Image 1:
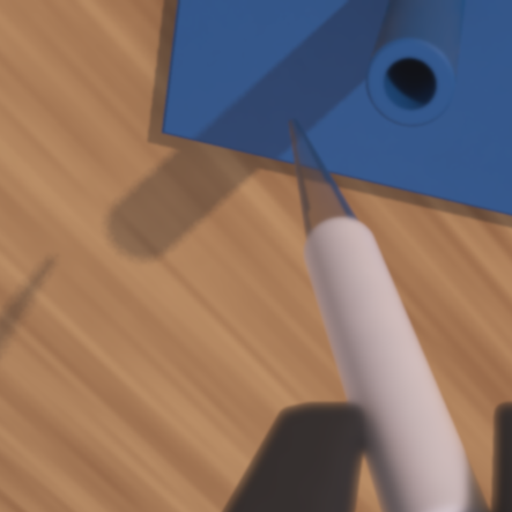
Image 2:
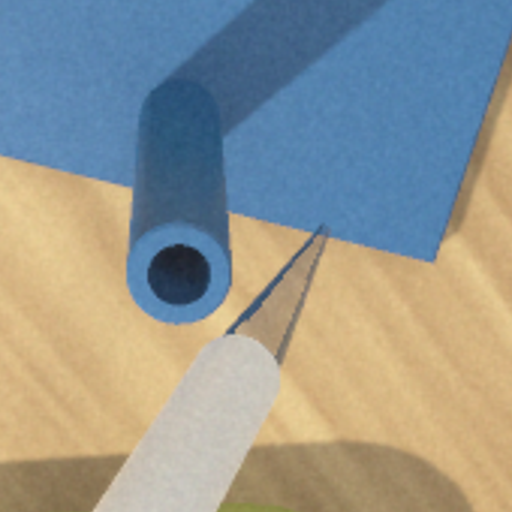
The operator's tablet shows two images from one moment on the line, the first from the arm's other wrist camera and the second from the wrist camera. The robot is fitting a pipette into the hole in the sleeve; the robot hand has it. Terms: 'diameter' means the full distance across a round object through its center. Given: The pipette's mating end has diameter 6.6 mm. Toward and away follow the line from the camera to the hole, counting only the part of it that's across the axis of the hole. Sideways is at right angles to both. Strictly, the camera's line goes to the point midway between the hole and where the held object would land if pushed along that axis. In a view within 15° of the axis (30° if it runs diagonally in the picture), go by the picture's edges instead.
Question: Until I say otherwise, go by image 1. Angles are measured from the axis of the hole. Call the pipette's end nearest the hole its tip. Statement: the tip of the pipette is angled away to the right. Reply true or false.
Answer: false
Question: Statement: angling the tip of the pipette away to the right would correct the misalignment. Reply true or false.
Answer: true
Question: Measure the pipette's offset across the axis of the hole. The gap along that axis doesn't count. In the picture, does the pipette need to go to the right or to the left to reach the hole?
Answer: It needs to go to the right.
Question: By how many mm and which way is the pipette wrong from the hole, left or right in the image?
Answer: 13 mm left
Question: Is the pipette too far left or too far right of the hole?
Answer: left
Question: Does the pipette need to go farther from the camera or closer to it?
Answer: Closer to the camera, by 10 mm.
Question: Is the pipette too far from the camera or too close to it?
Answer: Too far from the camera, by 10 mm.
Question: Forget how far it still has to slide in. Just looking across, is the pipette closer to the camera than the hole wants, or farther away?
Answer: farther away
